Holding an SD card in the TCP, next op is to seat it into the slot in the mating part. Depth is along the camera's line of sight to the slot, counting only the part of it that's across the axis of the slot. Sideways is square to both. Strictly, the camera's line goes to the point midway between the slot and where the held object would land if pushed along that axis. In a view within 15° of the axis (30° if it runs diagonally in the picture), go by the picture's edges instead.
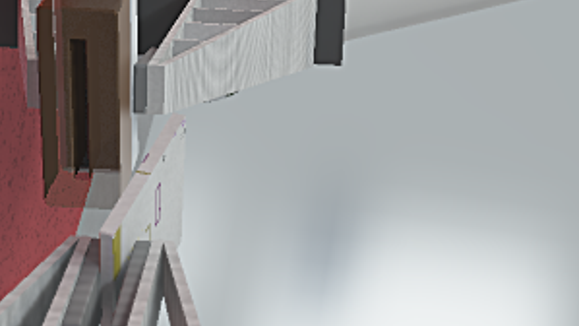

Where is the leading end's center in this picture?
[177, 178]
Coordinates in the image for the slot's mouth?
[79, 112]
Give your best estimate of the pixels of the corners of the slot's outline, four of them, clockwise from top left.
[69, 40], [85, 41], [88, 181], [74, 180]
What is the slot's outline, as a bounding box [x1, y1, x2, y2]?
[69, 40, 88, 181]
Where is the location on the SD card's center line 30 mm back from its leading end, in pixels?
[112, 294]
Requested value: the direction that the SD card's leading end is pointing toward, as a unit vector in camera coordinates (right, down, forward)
[0.22, -0.57, 0.79]
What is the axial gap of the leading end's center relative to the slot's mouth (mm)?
10.2 mm
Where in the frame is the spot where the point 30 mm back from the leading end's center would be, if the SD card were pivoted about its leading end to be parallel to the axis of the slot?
[155, 268]
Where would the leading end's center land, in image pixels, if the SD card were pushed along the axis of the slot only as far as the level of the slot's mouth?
[183, 153]
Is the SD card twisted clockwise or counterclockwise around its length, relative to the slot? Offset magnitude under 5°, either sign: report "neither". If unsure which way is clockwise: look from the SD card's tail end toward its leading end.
neither
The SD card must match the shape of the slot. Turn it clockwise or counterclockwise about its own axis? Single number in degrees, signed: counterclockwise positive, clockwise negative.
3
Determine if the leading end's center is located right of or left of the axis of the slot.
right
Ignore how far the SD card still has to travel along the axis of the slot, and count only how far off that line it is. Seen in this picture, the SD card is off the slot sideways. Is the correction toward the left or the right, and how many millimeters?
Toward the left, 18.2 mm
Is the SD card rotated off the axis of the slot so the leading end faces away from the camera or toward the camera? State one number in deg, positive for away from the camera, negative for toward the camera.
-13
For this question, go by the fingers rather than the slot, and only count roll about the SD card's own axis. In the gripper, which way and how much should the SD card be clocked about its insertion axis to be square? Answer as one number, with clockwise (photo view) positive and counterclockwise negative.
-2°
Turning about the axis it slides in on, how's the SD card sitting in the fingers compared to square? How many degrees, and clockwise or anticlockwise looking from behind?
2 degrees clockwise
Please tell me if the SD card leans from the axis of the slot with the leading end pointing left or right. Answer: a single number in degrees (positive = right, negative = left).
8
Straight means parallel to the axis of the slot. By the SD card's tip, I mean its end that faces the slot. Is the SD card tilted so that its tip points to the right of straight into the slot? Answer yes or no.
yes
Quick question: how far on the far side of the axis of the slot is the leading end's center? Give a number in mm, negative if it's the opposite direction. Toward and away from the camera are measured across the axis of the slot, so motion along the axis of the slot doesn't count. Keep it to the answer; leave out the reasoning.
0.5
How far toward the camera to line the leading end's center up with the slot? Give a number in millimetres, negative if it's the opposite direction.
0.5
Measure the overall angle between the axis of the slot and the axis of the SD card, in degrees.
15°
